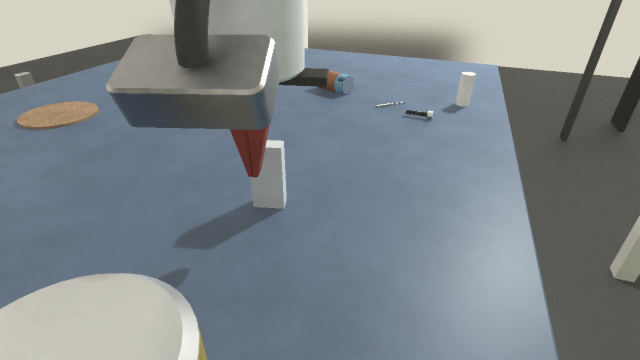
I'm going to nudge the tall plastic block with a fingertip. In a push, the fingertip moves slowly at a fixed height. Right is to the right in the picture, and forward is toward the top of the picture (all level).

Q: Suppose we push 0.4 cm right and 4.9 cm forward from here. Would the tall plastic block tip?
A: Yes
